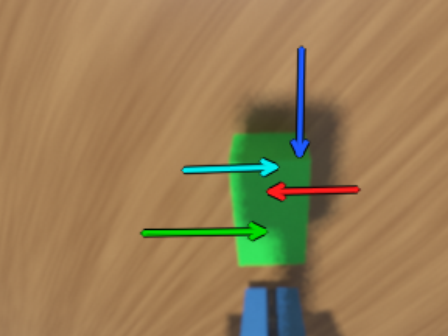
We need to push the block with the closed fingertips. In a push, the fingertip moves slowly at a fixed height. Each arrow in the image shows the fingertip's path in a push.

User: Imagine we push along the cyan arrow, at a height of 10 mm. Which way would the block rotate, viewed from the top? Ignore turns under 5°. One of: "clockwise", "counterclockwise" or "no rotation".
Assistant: clockwise
